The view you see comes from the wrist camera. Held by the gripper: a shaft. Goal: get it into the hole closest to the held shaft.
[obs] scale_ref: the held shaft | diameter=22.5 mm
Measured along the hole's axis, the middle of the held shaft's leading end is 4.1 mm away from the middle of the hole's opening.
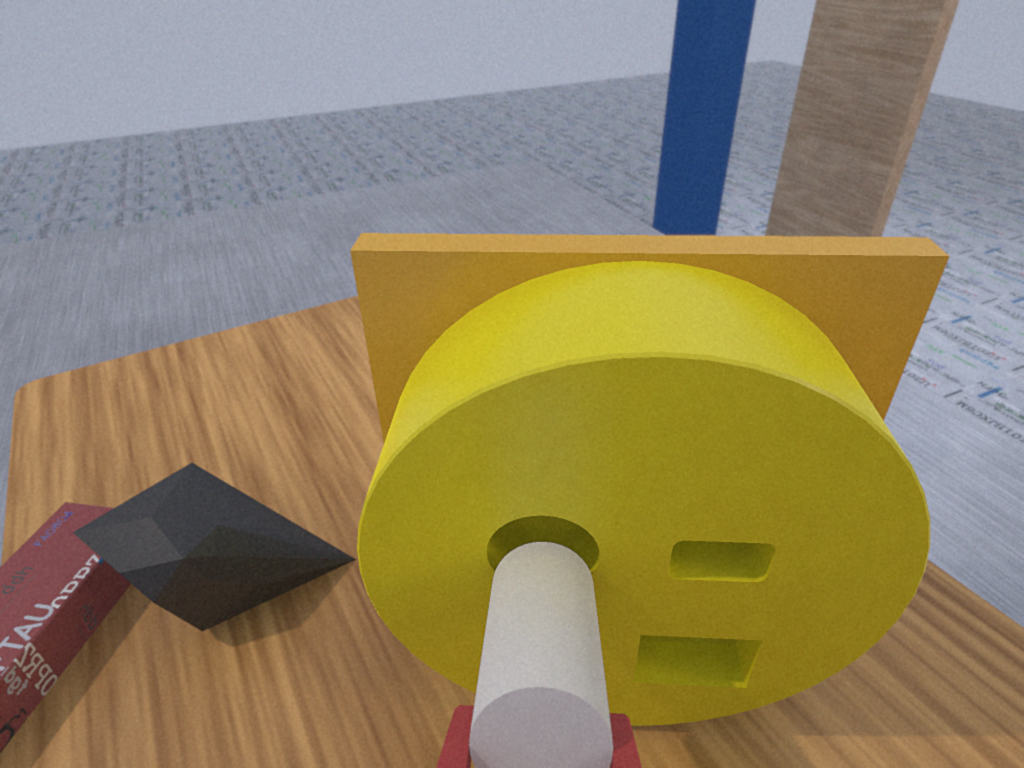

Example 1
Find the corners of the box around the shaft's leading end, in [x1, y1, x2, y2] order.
[493, 542, 593, 630]
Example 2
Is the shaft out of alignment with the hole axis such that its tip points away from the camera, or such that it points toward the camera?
Away
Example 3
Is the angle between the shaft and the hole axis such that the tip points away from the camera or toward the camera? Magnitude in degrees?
Away, 20°
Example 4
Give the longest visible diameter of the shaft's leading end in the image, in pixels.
101 px
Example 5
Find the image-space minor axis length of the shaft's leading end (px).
88 px
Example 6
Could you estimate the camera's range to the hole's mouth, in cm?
14.9 cm
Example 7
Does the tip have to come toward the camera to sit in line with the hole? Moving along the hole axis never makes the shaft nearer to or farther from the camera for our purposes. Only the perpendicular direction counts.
Yes
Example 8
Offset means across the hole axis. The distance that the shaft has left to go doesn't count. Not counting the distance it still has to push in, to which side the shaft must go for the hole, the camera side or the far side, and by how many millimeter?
To the camera side, 6 mm.
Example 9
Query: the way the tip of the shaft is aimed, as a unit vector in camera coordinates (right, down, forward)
[0.05, -0.26, 0.96]
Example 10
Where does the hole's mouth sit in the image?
(542, 555)
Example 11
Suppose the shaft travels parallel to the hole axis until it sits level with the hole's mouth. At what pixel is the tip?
(543, 572)
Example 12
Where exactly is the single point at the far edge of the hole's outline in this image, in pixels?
(541, 590)
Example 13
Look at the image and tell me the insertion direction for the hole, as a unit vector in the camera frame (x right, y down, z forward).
[0.06, -0.58, 0.81]
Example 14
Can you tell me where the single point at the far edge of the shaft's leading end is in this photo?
(541, 631)
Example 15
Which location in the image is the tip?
(542, 587)
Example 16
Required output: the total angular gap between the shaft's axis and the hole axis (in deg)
20°
